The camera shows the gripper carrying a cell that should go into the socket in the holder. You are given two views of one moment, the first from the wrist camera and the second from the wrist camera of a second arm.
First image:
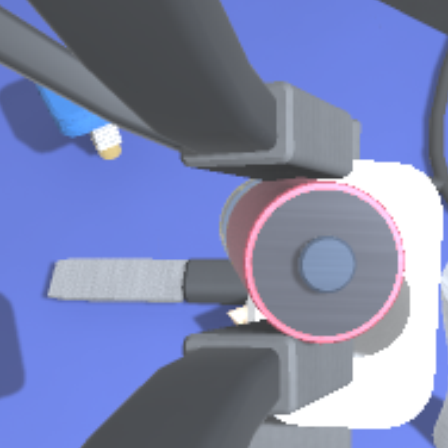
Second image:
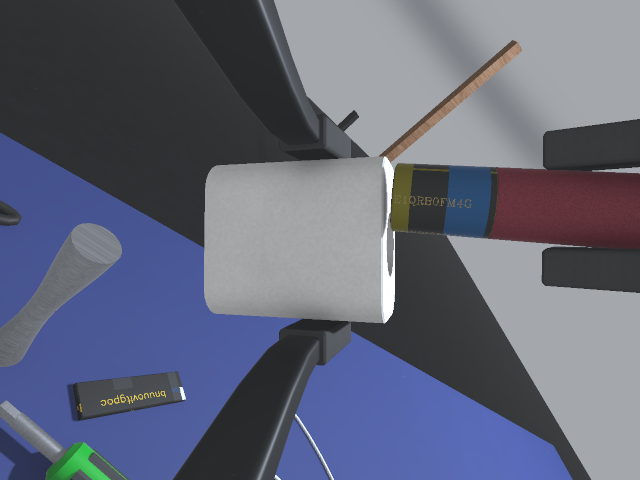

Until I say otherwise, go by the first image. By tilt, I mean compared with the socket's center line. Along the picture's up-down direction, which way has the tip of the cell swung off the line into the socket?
Upward
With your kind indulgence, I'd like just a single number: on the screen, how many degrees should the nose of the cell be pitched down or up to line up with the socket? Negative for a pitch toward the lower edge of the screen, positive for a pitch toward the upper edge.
-5.0°
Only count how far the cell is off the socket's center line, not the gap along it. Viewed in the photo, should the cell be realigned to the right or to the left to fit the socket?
Right
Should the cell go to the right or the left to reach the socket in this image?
The right
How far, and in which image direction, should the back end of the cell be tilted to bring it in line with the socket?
2.5° to the left
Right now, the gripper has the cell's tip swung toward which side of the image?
Left
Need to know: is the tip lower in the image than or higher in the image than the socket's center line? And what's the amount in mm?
10.5 mm higher
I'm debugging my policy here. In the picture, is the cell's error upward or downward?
Upward
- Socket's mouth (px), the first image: [357, 302]
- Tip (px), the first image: [271, 227]
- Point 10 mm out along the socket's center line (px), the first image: [367, 306]
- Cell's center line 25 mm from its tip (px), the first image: [292, 241]
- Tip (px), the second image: [393, 197]
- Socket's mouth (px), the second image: [390, 244]
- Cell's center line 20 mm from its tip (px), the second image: [494, 203]
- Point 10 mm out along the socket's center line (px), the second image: [433, 244]
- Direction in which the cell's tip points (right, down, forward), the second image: [-0.97, -0.09, 0.23]
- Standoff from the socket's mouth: 2.0 mm
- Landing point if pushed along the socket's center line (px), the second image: [384, 197]
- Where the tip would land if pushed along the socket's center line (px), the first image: [270, 227]
